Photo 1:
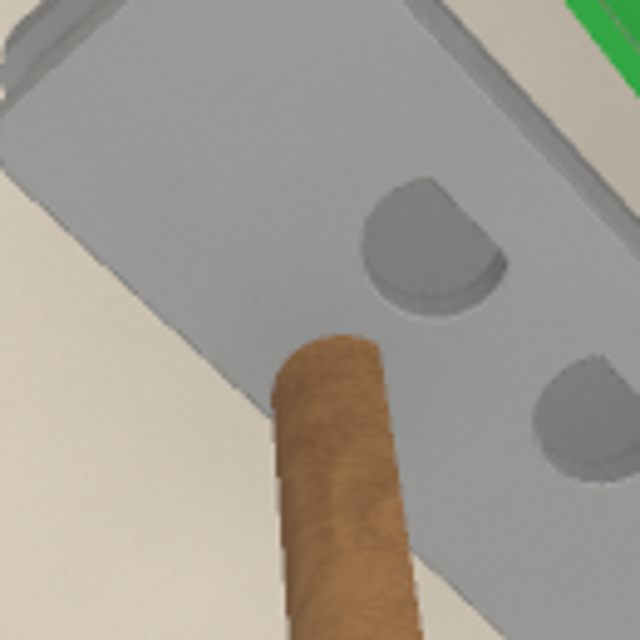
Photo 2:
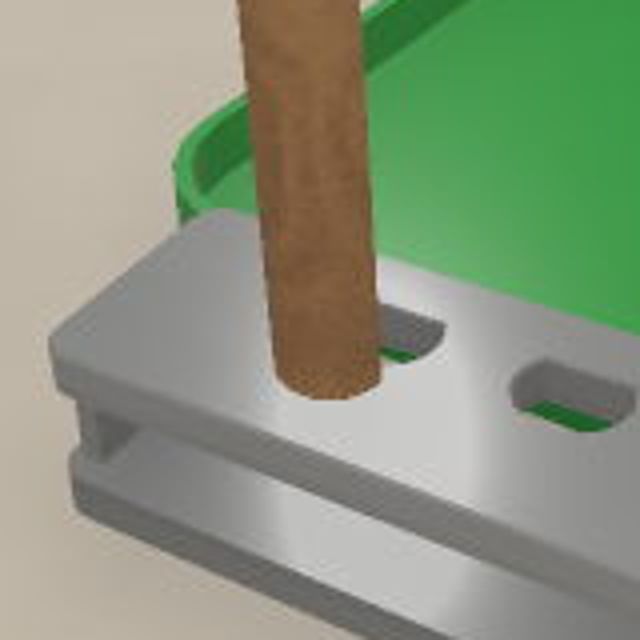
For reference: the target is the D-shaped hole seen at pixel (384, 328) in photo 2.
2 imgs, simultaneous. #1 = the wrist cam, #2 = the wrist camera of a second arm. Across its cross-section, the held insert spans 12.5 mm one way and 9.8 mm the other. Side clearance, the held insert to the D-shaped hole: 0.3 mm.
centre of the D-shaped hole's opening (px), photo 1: x=437, y=251
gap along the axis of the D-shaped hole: 5.2 mm
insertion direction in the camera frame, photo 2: [0.07, 0.84, 0.54]
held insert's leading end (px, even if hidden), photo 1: x=342, y=396
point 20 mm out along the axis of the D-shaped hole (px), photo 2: x=378, y=176
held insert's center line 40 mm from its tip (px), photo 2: x=307, y=32

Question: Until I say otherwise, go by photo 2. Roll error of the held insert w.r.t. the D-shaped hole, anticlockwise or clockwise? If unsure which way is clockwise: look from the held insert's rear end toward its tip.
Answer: clockwise

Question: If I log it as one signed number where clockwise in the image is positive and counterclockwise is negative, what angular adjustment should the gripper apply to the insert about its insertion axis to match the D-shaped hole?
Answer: -38°
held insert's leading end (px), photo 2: x=333, y=365
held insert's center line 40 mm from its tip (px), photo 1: x=371, y=632

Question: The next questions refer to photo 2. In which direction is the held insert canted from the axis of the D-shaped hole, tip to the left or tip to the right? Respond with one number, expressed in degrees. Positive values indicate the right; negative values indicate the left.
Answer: 1

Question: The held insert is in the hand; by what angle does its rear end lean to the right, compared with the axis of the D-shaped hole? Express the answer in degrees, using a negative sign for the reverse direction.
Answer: -1

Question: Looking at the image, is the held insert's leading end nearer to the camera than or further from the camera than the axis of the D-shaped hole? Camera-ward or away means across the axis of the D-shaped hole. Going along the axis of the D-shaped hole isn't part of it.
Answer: nearer

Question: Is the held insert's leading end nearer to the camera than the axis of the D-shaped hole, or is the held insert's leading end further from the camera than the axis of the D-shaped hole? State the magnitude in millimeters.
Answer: nearer, 13.4 mm
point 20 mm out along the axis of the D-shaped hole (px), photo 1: x=463, y=340

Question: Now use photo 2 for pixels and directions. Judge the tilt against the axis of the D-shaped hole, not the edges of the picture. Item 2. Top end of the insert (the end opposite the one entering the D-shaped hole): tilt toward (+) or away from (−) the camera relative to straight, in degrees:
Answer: 3°

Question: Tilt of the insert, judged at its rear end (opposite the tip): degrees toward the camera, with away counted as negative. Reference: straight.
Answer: 3°
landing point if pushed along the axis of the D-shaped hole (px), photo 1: x=338, y=372

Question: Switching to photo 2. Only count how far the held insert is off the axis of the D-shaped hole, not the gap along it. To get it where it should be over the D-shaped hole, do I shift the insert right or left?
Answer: right
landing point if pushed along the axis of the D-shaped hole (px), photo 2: x=335, y=404
